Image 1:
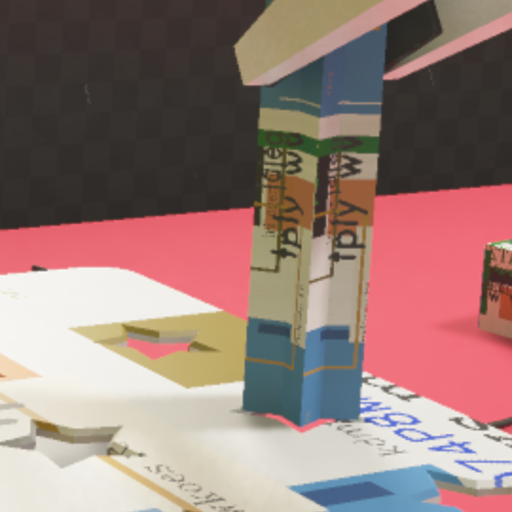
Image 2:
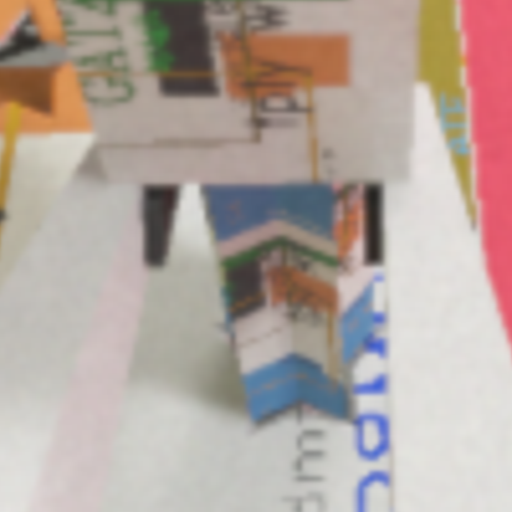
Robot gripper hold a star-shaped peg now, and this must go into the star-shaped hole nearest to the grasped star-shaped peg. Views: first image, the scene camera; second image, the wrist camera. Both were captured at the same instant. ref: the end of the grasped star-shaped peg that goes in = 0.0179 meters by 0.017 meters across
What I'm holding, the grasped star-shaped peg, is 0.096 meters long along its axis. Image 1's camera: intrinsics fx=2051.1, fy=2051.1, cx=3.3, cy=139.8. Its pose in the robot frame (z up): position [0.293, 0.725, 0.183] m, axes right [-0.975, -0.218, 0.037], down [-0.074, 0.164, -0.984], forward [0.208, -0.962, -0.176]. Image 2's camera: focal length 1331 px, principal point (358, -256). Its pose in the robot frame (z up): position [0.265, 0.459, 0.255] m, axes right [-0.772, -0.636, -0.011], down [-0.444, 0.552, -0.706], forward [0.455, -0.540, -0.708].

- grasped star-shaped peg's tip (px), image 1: (300, 409)
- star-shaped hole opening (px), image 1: (301, 409)
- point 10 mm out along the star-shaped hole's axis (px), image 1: (305, 347)
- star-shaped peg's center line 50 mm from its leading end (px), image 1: (321, 90)
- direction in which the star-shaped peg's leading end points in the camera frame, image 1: [-0.04, 0.98, 0.18]
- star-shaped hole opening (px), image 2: (302, 353)
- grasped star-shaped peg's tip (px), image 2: (300, 354)
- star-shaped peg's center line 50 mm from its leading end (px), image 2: (278, 153)
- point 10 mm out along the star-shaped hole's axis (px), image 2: (298, 320)
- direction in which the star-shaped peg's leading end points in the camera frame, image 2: [0.01, 0.71, 0.71]
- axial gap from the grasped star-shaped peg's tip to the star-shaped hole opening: 0.1 mm
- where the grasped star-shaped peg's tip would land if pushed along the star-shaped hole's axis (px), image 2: (300, 355)
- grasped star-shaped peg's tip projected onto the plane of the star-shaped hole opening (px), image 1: (300, 410)

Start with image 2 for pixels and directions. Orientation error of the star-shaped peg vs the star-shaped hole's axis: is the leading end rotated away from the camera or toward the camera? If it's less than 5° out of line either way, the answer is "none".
none

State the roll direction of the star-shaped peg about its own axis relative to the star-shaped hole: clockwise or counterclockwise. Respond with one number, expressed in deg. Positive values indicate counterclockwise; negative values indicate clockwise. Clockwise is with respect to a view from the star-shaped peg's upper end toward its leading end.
-1
